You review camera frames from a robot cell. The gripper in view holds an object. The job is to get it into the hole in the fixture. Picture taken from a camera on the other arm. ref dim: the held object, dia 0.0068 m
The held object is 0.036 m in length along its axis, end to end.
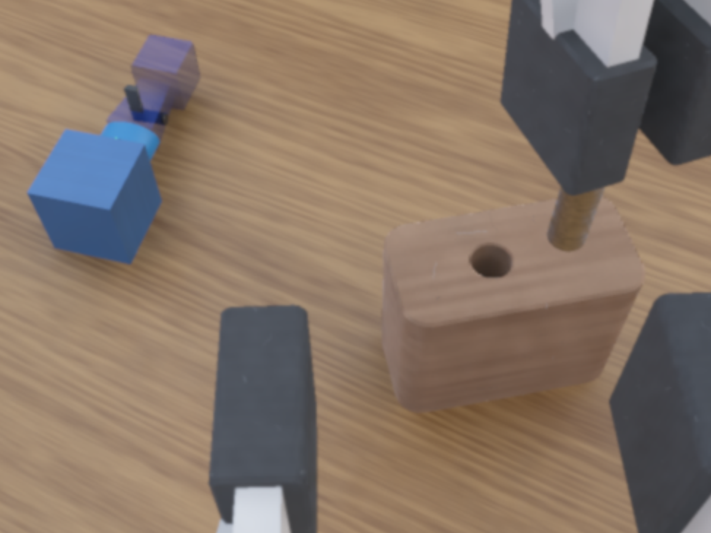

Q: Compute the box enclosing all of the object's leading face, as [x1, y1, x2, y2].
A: [551, 228, 579, 250]

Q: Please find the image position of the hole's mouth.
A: [491, 260]

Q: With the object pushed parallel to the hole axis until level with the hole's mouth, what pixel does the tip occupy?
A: [553, 278]

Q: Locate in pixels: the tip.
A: [565, 239]

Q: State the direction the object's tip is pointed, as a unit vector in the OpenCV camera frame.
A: [0.03, 0.51, 0.86]

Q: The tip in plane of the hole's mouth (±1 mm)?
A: no

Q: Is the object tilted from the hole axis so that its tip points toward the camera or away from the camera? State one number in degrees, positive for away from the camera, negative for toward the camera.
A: 2

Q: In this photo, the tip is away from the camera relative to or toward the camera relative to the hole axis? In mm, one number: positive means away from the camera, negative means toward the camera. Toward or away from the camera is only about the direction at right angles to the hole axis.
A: -1

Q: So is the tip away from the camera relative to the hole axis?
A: no

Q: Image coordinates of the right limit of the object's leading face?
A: [579, 242]

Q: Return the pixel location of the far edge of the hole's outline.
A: [495, 244]

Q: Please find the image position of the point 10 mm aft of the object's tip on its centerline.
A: [577, 203]
